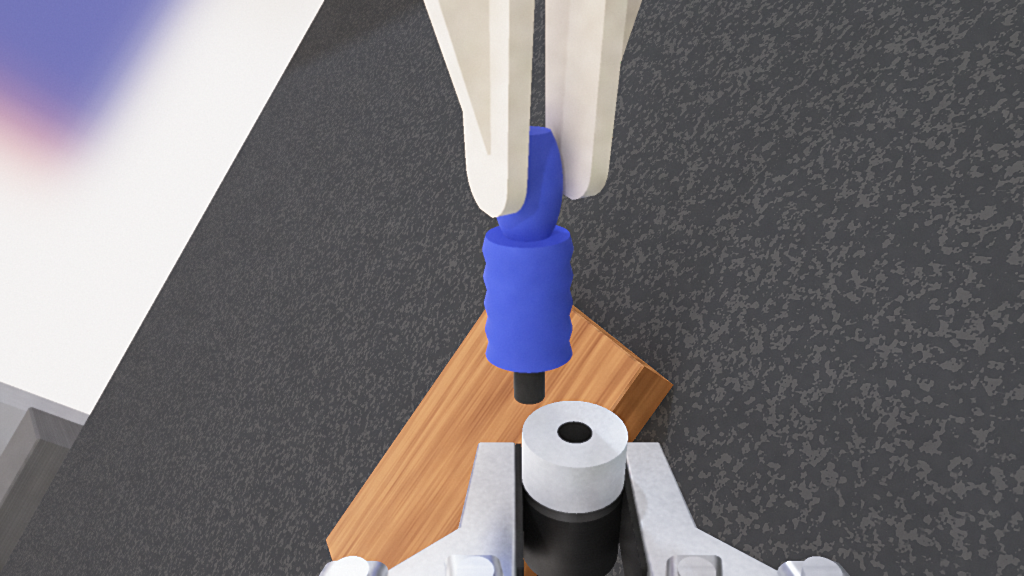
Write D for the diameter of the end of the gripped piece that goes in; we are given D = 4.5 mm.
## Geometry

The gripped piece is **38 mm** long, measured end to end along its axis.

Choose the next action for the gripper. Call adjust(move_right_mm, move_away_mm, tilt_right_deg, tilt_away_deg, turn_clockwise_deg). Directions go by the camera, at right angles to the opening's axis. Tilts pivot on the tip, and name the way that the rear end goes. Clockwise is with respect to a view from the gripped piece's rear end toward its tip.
adjust(6.6, -3.7, 1, -7, 0)
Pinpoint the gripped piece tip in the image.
(529, 397)
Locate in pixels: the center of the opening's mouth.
(574, 432)
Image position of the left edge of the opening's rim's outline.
(557, 431)
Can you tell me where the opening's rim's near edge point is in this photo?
(575, 443)
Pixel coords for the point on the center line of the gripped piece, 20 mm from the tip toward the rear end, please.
(528, 265)
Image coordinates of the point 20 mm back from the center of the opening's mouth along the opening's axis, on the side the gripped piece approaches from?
(580, 308)
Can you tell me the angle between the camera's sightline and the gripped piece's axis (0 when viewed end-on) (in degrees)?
60.6
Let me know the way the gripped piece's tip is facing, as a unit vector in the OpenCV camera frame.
[0.02, 0.93, 0.37]
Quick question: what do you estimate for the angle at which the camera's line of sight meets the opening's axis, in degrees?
51.6
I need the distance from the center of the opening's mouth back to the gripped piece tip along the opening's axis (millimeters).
3
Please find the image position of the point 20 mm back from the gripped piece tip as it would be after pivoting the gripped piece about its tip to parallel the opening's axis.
(531, 272)
